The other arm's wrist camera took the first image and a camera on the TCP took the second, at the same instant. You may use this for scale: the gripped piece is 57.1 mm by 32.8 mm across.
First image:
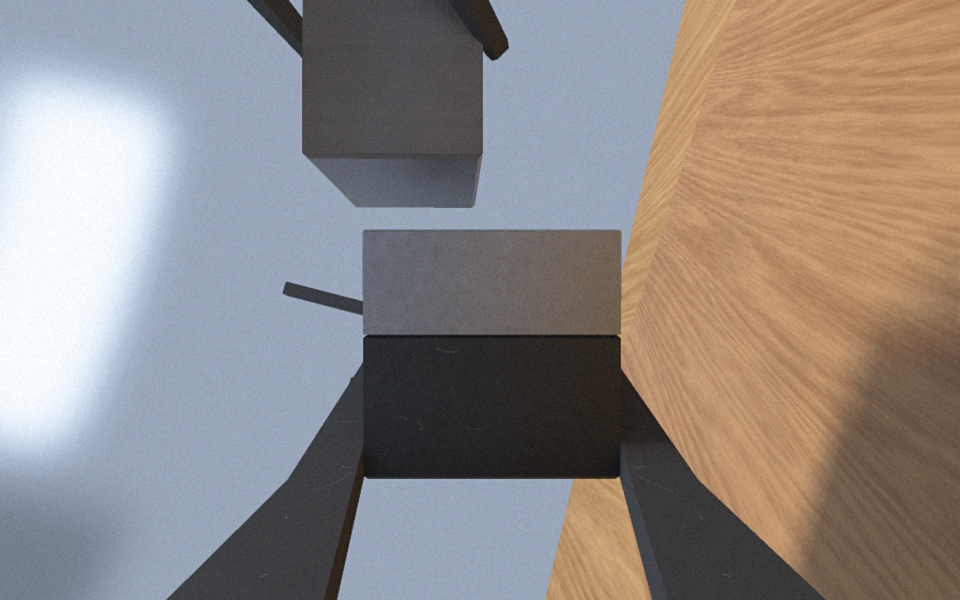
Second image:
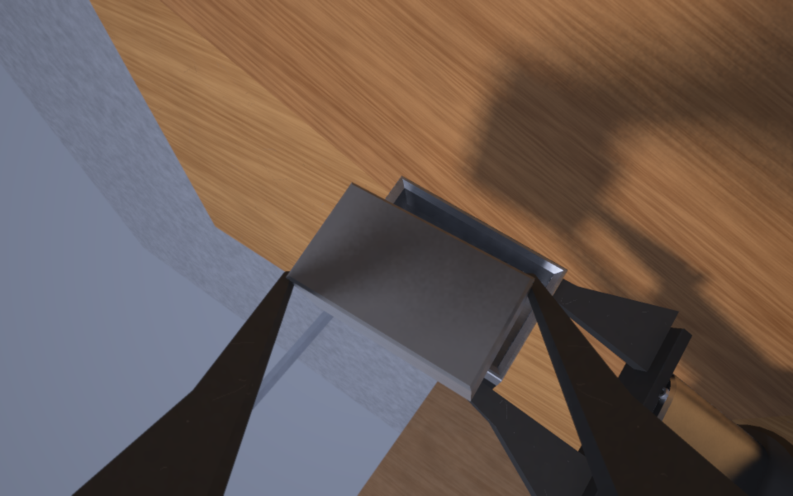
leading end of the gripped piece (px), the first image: (405, 187)
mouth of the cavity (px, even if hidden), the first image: (489, 242)
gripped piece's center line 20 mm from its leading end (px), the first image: (405, 100)
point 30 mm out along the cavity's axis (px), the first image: (489, 109)
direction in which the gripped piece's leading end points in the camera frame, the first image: [0.00, 1.00, -0.02]
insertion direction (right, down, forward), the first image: [0.00, 1.00, 0.03]
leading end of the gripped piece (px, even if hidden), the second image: (417, 308)
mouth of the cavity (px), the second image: (448, 270)
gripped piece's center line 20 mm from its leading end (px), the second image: (411, 291)
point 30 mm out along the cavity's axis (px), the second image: (448, 242)
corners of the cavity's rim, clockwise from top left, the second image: (404, 185), (555, 272), (498, 367), (344, 269)
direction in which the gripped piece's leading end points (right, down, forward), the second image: [0.12, 0.34, 0.93]
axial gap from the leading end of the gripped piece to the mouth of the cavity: 12.2 mm
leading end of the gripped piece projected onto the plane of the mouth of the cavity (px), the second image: (419, 315)
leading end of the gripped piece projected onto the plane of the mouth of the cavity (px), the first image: (405, 241)
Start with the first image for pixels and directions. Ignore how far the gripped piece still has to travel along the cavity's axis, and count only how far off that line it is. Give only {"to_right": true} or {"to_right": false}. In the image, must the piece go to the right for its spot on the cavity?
{"to_right": true}
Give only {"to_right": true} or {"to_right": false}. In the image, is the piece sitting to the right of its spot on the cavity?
{"to_right": false}
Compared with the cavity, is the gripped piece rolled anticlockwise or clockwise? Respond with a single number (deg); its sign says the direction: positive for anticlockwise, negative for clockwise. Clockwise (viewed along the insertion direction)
2
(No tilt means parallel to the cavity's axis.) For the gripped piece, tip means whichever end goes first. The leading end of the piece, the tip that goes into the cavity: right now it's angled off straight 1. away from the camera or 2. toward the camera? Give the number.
2
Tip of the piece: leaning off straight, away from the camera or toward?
Toward
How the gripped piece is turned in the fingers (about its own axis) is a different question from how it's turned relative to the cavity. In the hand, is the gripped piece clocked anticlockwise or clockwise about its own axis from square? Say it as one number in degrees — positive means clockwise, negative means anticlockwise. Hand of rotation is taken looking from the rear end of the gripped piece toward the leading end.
31
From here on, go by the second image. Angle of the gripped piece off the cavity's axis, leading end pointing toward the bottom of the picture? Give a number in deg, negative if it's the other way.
1
